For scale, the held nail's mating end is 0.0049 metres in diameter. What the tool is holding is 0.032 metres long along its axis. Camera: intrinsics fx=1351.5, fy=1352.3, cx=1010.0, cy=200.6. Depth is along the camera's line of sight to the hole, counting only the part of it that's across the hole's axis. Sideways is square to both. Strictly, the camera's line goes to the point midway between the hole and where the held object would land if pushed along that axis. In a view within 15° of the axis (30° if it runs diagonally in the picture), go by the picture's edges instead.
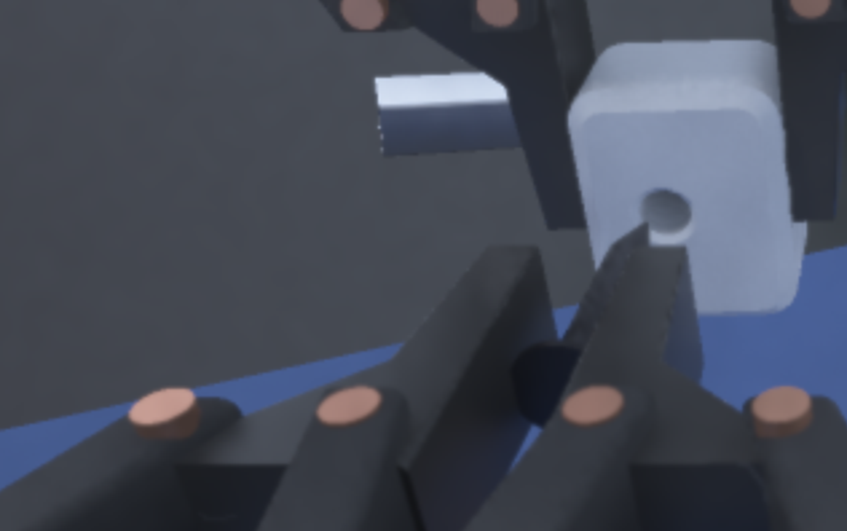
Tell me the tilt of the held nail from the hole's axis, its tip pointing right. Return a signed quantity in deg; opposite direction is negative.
3

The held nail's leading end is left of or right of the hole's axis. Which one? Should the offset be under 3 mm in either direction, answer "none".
none

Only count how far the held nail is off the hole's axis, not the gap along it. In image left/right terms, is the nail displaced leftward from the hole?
Yes

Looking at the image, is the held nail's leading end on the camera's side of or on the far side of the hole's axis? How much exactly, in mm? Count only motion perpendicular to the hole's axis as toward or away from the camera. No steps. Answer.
3.1 mm to the camera's side

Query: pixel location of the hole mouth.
[664, 216]

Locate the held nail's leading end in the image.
[645, 224]

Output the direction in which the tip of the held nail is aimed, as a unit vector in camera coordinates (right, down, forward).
[0.01, -0.49, 0.87]

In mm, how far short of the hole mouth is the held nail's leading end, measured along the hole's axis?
8.0 mm

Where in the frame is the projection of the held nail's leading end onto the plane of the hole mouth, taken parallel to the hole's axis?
[658, 190]

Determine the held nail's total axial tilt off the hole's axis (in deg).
3
